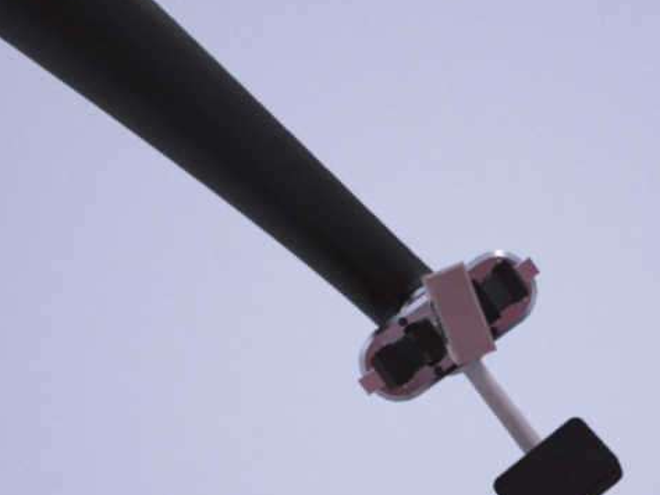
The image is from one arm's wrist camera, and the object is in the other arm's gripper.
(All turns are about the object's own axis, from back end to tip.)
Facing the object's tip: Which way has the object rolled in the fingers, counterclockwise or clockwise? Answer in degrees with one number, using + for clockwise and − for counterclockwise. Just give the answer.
14
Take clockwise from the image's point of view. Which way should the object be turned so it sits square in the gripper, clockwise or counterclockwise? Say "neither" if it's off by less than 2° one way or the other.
Counterclockwise
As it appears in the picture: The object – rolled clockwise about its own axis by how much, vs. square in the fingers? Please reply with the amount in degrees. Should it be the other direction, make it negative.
14
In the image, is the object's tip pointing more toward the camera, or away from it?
Toward
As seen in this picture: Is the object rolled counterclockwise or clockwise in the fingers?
Clockwise
